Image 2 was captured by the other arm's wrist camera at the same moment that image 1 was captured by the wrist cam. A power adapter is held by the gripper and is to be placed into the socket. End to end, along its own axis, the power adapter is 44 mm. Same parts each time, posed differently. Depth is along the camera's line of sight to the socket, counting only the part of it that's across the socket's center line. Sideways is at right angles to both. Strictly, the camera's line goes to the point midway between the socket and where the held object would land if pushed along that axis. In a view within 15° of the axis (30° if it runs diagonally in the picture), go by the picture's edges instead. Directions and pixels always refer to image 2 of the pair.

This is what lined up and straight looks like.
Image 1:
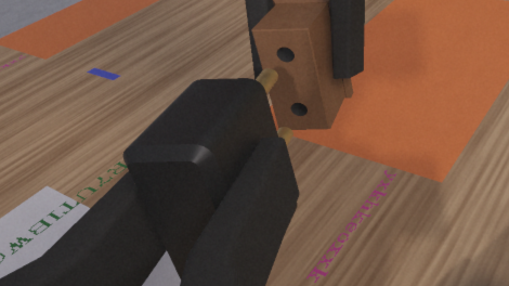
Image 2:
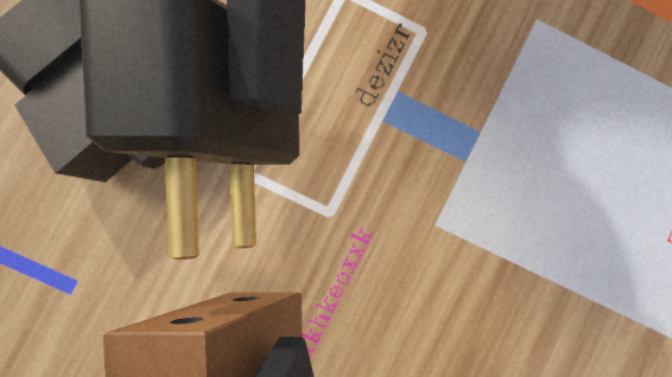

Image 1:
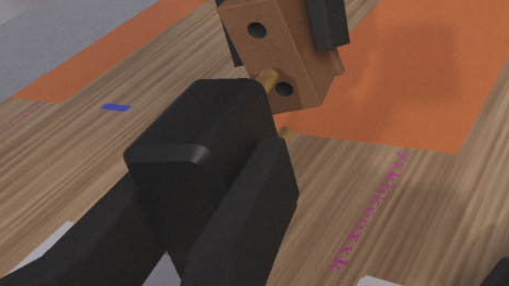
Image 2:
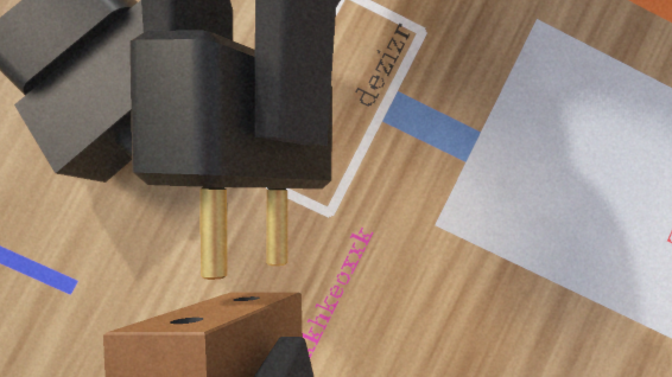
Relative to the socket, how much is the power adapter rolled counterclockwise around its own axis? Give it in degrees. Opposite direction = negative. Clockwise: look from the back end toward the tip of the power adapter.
-9.4
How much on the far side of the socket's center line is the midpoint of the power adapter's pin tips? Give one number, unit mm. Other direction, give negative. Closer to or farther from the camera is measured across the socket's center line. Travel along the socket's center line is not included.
9

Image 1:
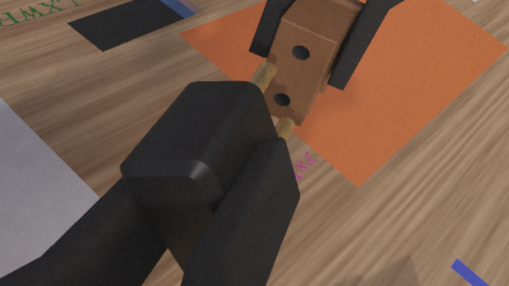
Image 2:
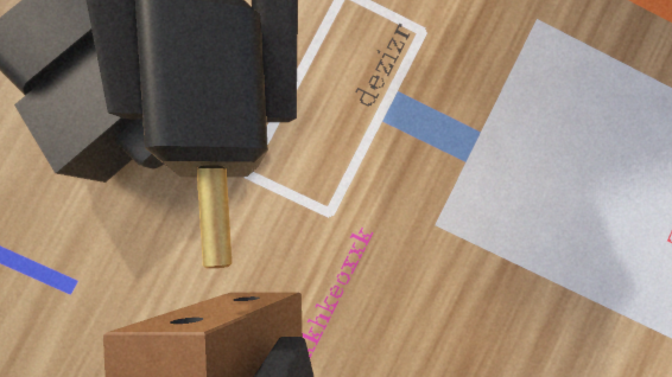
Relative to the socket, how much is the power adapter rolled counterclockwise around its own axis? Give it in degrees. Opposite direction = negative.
29.8
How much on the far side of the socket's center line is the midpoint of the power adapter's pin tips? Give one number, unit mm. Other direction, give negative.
0
